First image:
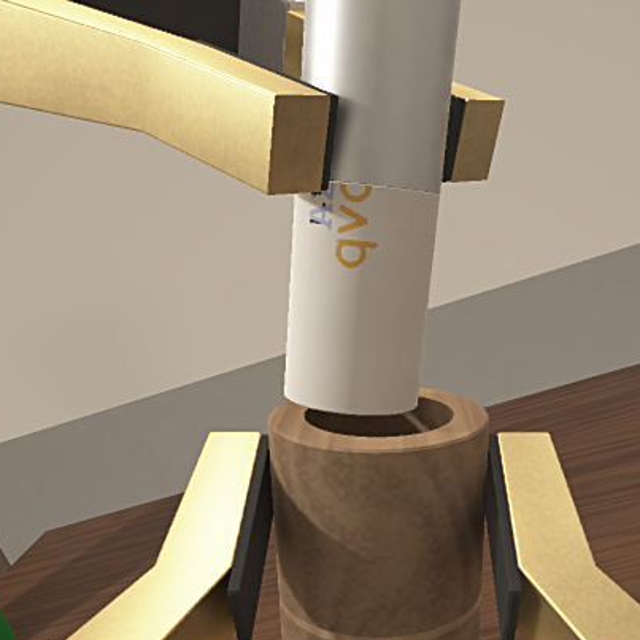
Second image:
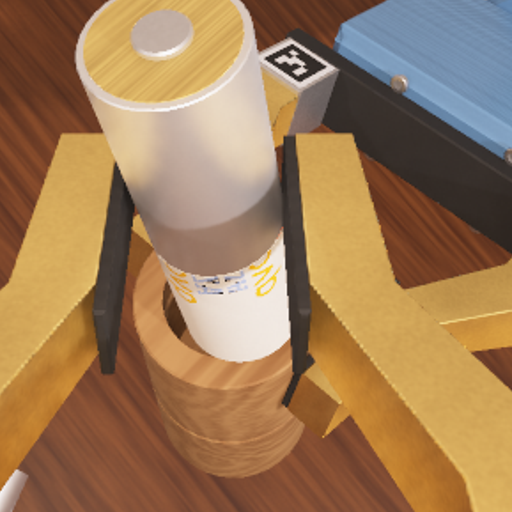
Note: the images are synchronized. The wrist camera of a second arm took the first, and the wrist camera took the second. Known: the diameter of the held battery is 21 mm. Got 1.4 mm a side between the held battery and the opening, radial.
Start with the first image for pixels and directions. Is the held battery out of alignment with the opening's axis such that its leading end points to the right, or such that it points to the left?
left

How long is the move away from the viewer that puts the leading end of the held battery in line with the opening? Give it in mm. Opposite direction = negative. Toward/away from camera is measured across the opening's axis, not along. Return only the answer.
0

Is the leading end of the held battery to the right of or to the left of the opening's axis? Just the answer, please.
left

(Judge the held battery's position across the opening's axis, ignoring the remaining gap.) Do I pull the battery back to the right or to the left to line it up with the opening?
right

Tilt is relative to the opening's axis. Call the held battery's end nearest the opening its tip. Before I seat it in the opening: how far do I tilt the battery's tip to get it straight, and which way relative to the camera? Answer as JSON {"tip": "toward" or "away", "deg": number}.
{"tip": "away", "deg": 3}
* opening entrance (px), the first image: [378, 413]
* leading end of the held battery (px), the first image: [351, 400]
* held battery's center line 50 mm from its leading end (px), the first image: [379, 46]
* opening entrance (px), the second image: [226, 296]
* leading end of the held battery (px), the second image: [243, 307]
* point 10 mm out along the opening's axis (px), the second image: [224, 271]
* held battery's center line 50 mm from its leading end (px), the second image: [193, 142]
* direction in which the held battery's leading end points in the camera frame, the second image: [0.13, 0.58, 0.81]
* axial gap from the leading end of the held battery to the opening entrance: 2 mm
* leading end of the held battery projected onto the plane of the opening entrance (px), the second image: [243, 312]
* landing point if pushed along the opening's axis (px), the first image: [351, 412]

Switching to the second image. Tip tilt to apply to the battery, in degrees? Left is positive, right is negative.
+6°

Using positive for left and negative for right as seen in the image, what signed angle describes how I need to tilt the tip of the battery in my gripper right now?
6°
